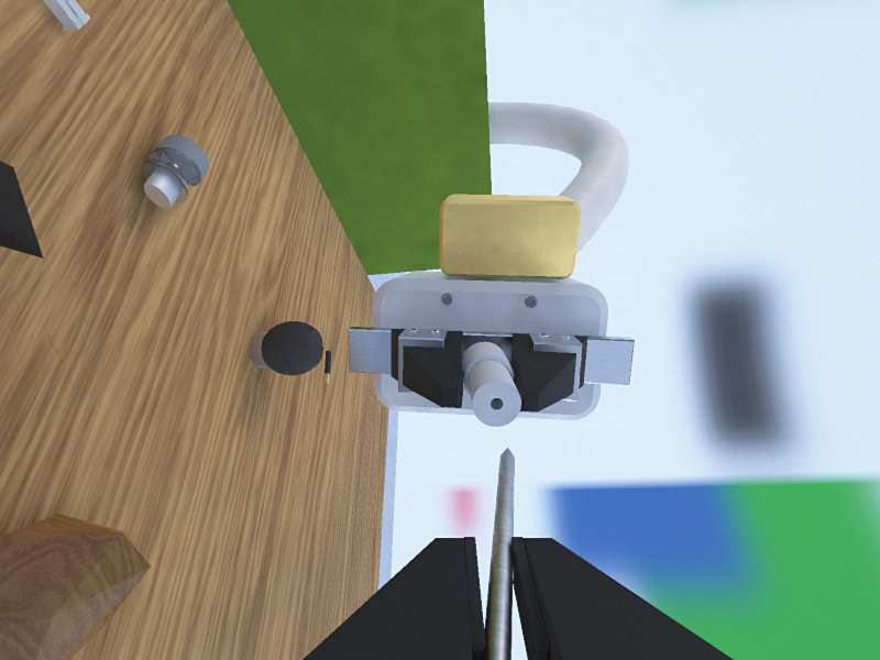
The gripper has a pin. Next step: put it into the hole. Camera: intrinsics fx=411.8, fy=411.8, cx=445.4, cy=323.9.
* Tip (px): [507, 448]
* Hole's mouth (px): [496, 404]
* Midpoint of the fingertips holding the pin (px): [492, 552]
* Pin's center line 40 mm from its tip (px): [500, 585]
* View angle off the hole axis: 22.9 deg
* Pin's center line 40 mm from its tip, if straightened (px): [552, 598]
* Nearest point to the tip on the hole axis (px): [508, 440]
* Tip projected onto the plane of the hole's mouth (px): [496, 411]
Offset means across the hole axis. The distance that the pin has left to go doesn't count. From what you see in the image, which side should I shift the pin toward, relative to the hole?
The right
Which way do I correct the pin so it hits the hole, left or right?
right
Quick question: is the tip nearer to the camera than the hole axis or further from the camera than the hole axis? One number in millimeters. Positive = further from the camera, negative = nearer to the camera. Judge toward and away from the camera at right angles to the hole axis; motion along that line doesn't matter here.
2.0
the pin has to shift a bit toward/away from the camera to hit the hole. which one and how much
toward, 2.0 mm
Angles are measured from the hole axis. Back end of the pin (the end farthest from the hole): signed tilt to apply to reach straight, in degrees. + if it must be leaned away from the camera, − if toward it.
4.7°
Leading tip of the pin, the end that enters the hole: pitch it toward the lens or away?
Toward the lens
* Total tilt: 9.9 deg
